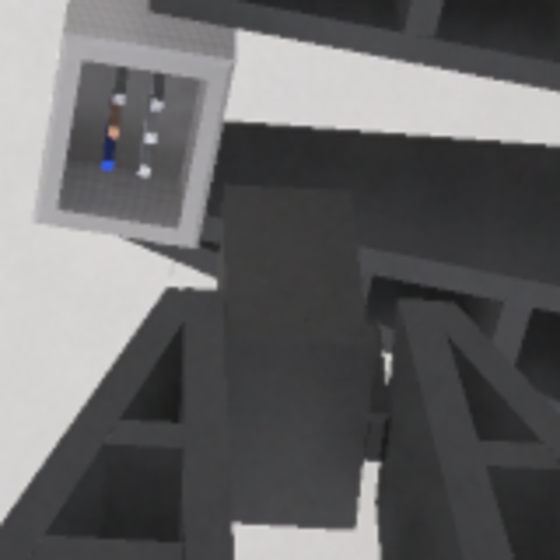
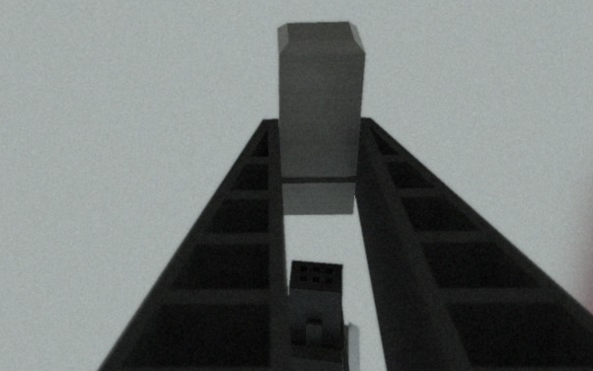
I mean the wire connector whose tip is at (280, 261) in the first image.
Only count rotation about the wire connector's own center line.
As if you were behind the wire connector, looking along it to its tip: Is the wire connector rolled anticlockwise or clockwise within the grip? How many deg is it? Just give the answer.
0°
